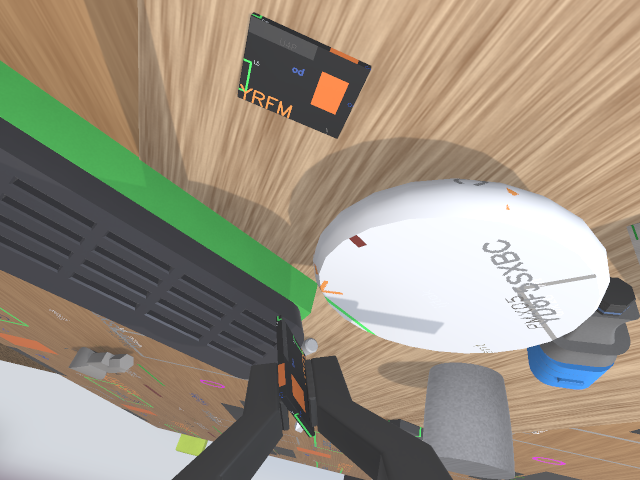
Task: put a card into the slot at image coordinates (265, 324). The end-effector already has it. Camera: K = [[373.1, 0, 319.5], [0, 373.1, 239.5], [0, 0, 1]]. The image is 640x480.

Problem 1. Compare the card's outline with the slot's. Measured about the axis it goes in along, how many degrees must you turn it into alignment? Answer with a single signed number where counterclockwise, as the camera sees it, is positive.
+25 degrees
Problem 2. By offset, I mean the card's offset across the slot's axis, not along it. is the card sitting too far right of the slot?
yes
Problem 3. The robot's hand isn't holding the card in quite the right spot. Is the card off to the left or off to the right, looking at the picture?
It's off to the right.
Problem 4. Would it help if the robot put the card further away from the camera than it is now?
Yes
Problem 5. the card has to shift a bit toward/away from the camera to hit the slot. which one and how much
away, 12.8 mm
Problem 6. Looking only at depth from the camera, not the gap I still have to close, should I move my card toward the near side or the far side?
Toward the far side.
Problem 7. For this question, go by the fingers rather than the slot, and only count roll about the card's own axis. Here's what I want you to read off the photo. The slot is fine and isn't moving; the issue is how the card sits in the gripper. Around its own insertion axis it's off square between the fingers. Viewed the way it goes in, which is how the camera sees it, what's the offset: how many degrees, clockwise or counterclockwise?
18 degrees counterclockwise
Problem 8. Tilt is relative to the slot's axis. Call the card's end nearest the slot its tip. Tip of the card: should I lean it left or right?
Left.
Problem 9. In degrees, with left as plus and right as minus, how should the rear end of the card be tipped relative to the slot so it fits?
-2°
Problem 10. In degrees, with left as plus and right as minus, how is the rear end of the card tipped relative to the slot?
+2°
